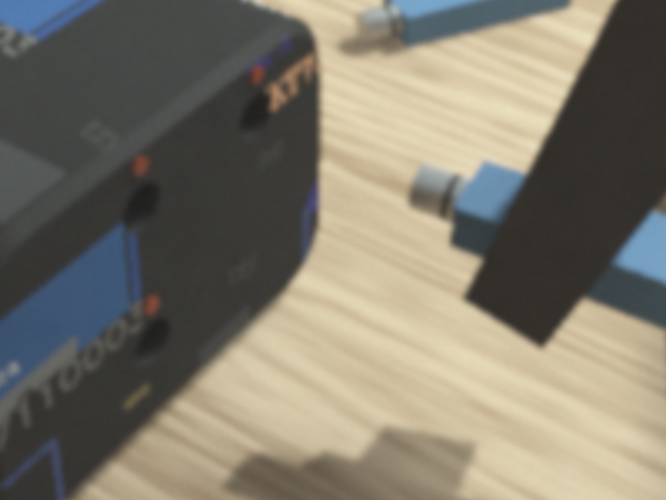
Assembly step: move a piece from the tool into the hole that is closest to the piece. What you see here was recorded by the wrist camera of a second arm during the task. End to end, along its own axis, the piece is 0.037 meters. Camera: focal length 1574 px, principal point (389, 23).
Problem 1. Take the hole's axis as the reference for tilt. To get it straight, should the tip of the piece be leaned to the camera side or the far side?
Lean it 8° to the far side.

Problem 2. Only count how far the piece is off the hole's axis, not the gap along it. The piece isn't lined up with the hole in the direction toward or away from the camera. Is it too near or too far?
Too far

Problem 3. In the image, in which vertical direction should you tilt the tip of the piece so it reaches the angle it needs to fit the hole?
Up

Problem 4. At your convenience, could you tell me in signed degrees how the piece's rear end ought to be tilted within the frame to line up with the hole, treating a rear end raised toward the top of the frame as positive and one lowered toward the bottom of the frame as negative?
-4°
